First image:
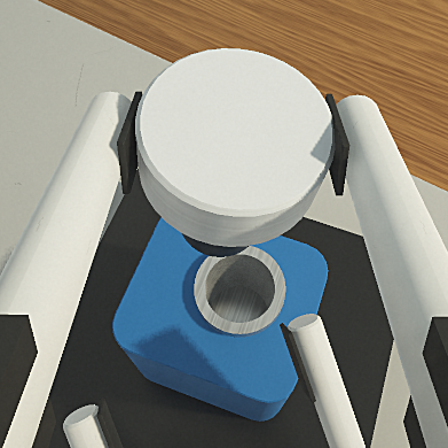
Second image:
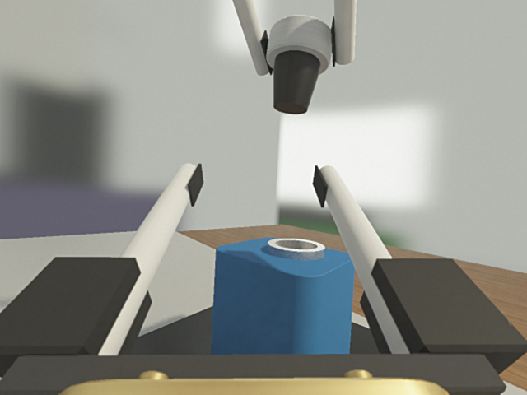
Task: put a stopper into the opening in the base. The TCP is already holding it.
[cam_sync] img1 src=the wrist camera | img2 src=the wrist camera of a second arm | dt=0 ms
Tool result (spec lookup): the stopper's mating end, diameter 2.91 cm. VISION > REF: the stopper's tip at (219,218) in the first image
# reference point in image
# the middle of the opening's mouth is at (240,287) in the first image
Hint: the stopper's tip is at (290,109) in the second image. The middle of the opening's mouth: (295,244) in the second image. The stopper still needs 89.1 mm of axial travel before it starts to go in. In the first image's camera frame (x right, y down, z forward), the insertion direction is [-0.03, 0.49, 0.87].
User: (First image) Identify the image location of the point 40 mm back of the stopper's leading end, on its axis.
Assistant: (235,137)
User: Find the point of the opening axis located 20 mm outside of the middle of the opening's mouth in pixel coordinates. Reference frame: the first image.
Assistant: (240,271)
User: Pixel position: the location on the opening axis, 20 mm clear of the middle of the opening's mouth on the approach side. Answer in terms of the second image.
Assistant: (297,215)
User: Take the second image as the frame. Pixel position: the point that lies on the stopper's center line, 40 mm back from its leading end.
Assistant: (300,46)
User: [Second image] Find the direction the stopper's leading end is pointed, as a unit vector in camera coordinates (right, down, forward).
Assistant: [-0.15, 0.99, 0.05]
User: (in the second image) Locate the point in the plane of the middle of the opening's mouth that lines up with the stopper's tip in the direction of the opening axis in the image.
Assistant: (282,245)
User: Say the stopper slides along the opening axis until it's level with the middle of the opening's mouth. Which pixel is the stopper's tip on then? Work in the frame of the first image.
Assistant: (223,309)
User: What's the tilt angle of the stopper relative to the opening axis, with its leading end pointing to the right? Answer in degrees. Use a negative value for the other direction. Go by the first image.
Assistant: -6
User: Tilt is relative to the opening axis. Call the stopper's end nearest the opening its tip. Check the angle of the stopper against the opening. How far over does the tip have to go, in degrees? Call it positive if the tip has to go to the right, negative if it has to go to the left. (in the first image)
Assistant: +6°
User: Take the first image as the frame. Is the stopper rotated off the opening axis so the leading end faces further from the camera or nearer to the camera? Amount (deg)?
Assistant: Nearer, 1°
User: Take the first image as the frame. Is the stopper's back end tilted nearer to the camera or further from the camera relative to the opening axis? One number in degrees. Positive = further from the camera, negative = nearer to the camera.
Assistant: 1
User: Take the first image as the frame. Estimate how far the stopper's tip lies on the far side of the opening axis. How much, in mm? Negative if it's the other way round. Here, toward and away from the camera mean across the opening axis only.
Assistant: -9.1
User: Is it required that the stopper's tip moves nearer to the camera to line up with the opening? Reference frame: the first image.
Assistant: No
